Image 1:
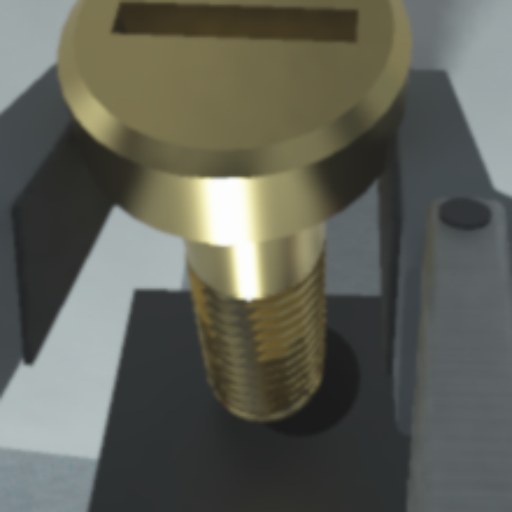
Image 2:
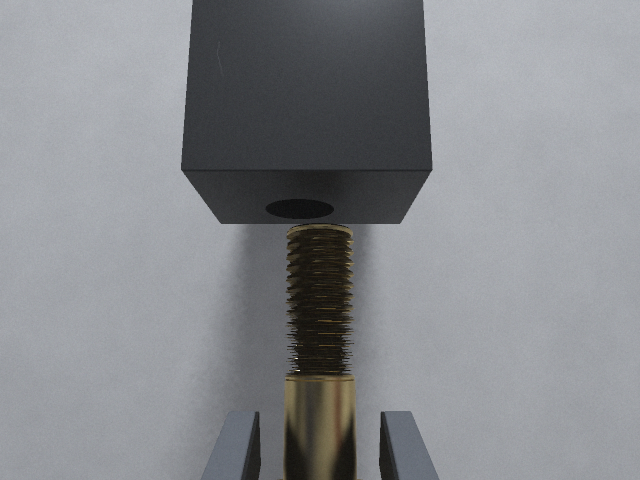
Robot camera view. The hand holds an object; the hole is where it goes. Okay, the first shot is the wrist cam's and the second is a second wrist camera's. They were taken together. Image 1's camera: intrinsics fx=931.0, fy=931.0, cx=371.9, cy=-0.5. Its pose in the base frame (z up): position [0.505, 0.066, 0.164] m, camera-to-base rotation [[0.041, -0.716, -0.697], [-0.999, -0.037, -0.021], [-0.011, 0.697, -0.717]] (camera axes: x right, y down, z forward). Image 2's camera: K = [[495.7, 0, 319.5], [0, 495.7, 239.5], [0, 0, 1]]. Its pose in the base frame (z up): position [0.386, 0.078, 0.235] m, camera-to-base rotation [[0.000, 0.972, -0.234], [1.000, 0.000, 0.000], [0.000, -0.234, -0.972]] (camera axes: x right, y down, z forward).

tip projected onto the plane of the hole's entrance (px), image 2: (320, 208)
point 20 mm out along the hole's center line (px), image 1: (301, 323)
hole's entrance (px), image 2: (299, 209)
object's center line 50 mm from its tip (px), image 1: (251, 197)
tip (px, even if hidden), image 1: (266, 364)
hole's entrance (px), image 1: (302, 377)
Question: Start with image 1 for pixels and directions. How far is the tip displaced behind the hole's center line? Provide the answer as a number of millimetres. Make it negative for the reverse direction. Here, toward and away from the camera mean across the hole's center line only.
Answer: -0.3
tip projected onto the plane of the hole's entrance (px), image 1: (267, 382)
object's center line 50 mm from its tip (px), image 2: (320, 411)
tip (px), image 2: (320, 231)
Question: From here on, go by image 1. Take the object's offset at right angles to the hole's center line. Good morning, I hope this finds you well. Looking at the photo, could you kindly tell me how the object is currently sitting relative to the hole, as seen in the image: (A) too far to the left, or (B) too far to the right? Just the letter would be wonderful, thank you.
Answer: A
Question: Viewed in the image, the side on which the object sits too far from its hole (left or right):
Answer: Left
